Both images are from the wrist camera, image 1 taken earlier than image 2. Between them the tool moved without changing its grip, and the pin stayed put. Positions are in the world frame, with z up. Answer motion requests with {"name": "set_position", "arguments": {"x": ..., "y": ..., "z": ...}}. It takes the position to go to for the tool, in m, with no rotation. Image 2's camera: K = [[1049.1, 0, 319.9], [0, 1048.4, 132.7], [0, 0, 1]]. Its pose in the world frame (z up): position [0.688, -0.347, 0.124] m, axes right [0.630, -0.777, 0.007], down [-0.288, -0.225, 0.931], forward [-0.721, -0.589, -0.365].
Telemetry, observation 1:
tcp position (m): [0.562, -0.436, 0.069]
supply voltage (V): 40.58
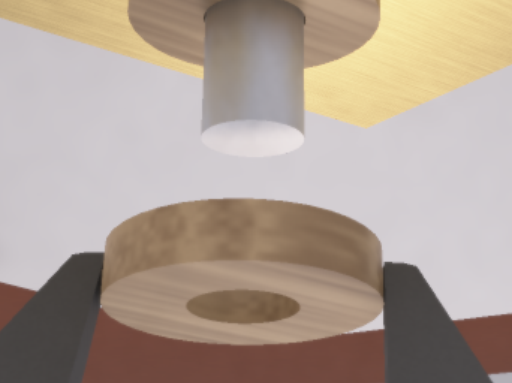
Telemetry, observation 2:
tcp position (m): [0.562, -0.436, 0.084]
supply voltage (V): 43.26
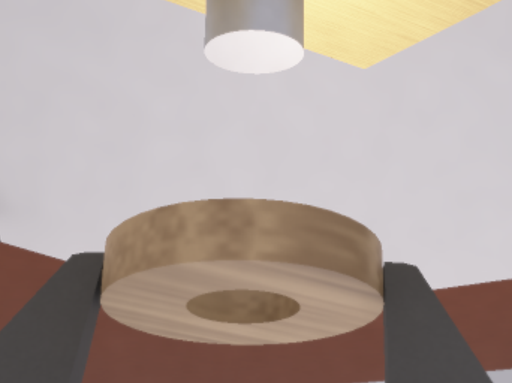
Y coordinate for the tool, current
-0.436

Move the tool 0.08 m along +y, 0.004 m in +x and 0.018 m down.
{"name": "set_position", "arguments": {"x": 0.566, "y": -0.356, "z": 0.066}}

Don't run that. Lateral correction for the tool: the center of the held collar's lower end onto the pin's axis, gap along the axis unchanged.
{"name": "set_position", "arguments": {"x": 0.562, "y": -0.437, "z": 0.084}}

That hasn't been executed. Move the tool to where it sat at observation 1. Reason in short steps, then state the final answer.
Now at [0.562, -0.436, 0.084]
Move by [0.000, 0.000, -0.015]
x: 0.562 + 0.000 = 0.562
y: -0.436 + 0.000 = -0.436
z: 0.084 - 0.015 = 0.069
Answer: {"name": "set_position", "arguments": {"x": 0.562, "y": -0.436, "z": 0.069}}
